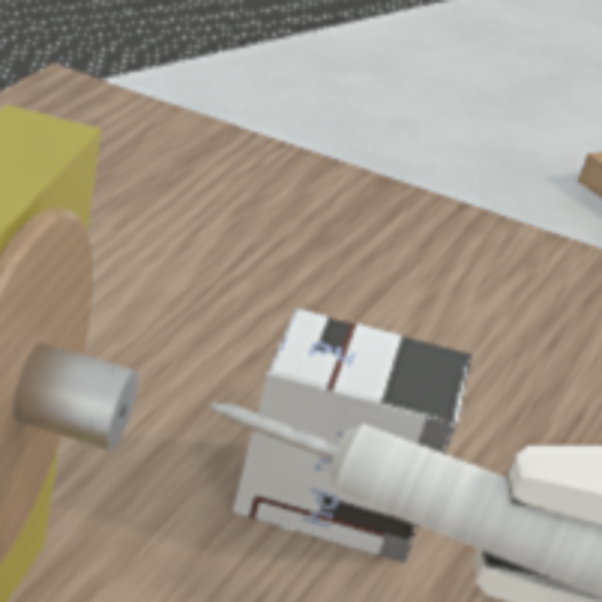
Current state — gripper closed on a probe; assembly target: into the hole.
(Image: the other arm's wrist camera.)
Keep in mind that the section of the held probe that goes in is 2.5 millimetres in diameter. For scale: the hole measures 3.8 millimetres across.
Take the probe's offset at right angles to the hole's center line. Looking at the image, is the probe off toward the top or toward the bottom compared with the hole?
It's off toward the top of the image.
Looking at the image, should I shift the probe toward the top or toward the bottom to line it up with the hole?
Shift it toward the bottom of the image.
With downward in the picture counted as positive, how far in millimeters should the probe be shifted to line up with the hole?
+5.1 mm
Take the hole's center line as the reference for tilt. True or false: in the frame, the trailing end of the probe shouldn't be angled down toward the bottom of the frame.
True
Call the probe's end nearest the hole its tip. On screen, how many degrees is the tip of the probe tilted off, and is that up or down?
4°, up
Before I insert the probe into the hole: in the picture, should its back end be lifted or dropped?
Lifted
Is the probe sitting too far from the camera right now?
Yes
